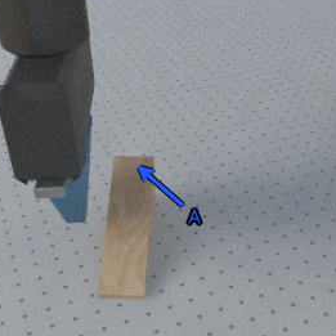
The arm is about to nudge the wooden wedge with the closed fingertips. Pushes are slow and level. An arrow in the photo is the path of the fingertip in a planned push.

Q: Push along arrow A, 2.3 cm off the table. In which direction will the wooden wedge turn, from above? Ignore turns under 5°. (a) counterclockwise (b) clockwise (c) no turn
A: a
